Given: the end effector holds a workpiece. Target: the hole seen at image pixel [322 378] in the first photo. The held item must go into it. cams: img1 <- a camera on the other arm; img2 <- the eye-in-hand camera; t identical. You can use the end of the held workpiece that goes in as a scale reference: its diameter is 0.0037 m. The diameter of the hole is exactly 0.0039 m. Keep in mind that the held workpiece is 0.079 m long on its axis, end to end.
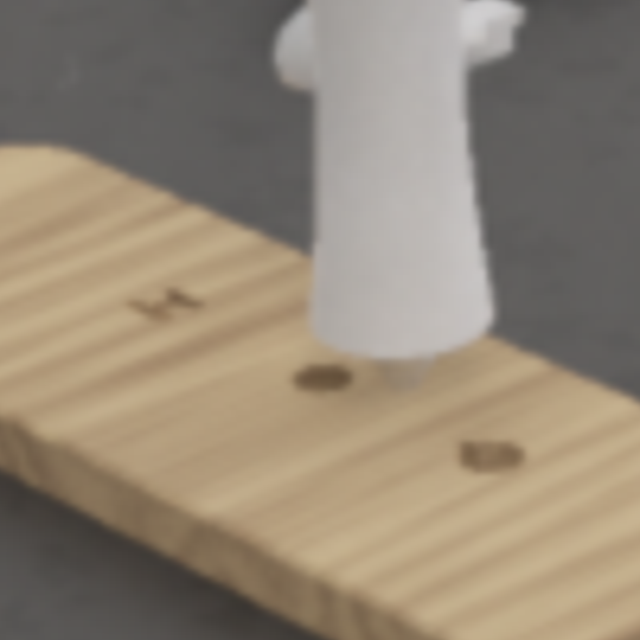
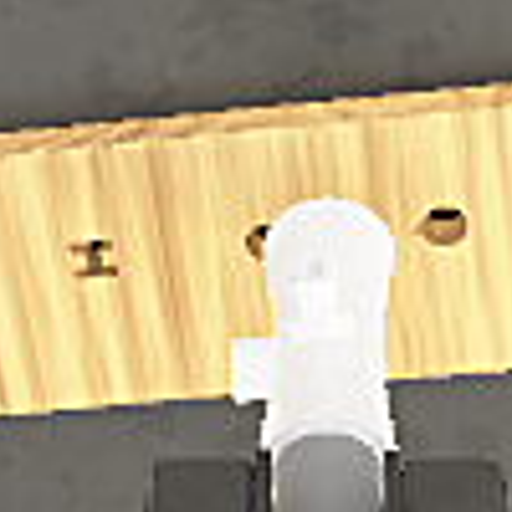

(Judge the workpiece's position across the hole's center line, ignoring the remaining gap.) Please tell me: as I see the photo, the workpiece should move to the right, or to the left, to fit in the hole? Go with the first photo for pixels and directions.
To the left

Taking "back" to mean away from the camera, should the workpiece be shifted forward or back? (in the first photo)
back

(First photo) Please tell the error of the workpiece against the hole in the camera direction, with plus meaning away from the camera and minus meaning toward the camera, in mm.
-3 mm

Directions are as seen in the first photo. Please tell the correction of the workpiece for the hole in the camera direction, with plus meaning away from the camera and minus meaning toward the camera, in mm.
+3 mm
